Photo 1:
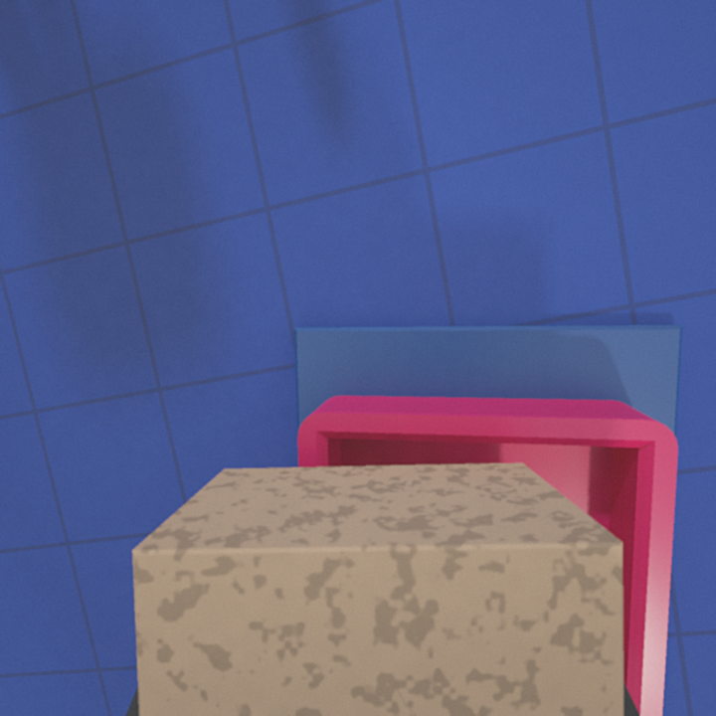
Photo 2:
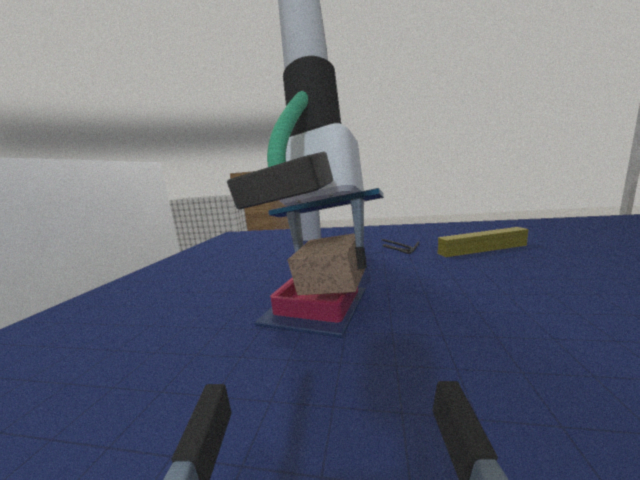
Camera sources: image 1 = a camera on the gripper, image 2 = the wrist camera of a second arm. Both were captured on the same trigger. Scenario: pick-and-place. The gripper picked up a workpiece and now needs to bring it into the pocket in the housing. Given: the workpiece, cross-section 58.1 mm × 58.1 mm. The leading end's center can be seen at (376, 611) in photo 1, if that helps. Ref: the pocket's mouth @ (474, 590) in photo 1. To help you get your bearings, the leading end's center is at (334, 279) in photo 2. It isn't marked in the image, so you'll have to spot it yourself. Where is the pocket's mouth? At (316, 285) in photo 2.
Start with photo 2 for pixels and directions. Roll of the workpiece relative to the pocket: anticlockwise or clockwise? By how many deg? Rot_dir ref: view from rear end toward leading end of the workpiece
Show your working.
Across its leading end, its midline runs from (308, 282) to (361, 277)
Matched to the pocket, that would run from (308, 281) to (361, 277)
So it's rolled about 1° anticlockwise
Answer: Anticlockwise, 1°
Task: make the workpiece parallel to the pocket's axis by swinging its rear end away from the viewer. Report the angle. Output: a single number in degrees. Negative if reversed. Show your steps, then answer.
If it were straight, the workpiece would be seen about 68° from end-on
It's seen about 67° from end-on
Its rear end leans 68 - 67 = 1° toward the viewer, so its leading end points away from the viewer
Answer: 1
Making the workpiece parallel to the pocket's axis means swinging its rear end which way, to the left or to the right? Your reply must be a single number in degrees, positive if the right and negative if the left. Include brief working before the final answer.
Leading end at (334, 279)
30 mm back along its center line: (327, 252)
If it were straight, that would be at (332, 251)
The difference has a component of 4.8 px to the left
At about 1.01 px/mm, that's 4.8 / 1.01 = 4.8 mm
Its rear end leans asin(4.8 / 30) = 9° that way, so its leading end points to the right
Answer: 9
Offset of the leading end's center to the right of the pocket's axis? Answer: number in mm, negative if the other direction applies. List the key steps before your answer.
Leading end at (334, 279), pocket at (316, 285)
Gap along the axis ≈ 6.3 mm
Pushed straight in, it lands at (334, 285)
Its miss has a component of 18.1 px to the right
Scale that way ≈ 0.96 px/mm
Offset = 18.1 / 0.96 = 18.9 mm
Answer: 18.9
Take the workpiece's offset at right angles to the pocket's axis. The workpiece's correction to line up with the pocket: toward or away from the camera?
Away
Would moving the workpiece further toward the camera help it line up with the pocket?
No
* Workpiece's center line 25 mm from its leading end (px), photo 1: (378, 706)
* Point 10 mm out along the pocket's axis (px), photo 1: (478, 622)
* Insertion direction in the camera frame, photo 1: [0.16, -0.11, 0.98]
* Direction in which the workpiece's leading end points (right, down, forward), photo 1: [0.02, -0.03, 1.00]
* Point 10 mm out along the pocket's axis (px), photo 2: (315, 276)
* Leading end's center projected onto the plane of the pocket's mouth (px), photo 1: (379, 592)
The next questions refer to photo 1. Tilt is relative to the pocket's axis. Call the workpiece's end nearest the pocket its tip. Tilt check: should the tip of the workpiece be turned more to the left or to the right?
right
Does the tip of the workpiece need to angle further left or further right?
Further right
